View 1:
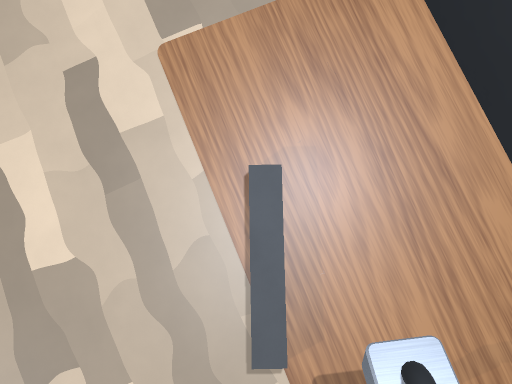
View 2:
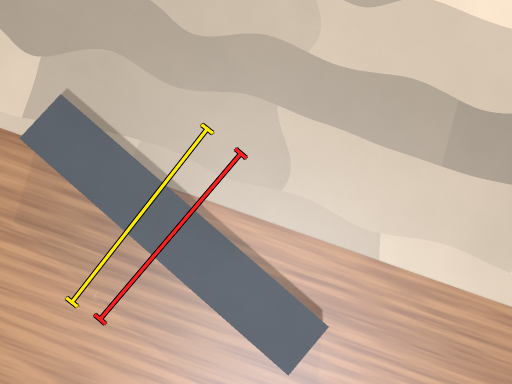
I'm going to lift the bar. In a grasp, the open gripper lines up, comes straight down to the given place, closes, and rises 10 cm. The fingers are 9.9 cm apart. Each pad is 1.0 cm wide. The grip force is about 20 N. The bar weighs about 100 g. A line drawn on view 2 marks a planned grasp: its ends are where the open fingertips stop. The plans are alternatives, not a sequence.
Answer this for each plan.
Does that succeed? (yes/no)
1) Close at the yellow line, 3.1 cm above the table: no
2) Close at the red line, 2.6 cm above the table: no
